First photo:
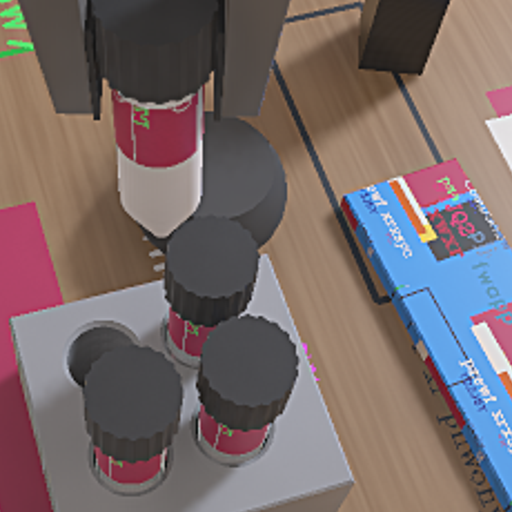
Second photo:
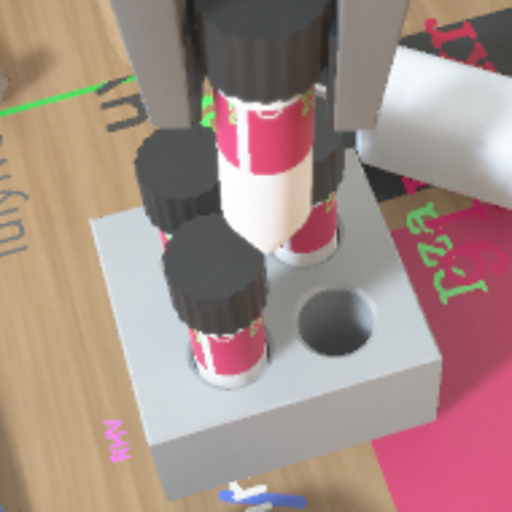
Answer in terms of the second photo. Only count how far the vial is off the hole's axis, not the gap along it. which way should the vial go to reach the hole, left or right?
right

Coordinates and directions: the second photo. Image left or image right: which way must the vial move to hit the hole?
Image right

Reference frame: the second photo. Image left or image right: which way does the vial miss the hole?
Image left

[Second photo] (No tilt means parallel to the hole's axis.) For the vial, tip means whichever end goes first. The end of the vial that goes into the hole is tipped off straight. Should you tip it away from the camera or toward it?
toward

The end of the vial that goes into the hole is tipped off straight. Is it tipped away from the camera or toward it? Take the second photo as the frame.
away

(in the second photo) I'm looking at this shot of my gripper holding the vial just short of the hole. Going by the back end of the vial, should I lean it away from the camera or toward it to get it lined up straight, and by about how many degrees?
Away from the camera, 2°

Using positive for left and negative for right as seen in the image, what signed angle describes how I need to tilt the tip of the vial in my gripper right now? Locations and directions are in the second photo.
-3°

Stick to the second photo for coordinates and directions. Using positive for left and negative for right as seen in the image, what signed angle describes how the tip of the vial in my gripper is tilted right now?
3°

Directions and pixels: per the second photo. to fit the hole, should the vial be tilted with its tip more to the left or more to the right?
right

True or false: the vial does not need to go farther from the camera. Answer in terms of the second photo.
False

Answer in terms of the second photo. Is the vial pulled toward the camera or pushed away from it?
pulled
